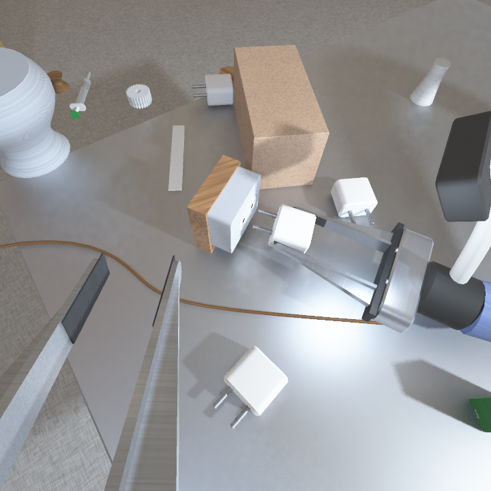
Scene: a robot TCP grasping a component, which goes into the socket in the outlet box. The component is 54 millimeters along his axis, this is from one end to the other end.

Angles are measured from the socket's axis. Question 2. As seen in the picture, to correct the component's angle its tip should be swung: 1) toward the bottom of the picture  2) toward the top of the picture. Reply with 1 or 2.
2
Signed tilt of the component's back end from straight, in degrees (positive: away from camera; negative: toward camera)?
+10.0°
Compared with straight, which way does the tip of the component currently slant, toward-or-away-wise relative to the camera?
Toward the camera
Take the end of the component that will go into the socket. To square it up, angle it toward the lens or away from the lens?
Away from the lens
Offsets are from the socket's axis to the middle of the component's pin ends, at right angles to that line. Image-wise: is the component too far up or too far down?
Too far down
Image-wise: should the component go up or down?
Up
